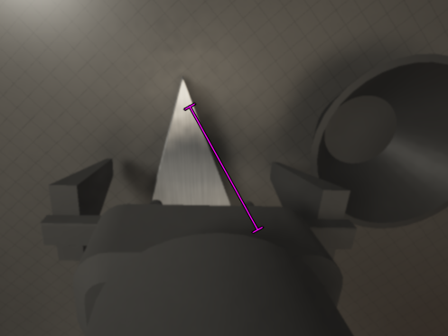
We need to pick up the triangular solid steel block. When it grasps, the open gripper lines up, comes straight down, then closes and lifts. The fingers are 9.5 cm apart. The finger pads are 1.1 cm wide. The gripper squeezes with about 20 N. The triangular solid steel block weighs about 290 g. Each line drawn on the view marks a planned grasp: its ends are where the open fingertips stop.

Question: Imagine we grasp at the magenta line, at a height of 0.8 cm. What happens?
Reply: A finger hits the triangular solid steel block on the way in.
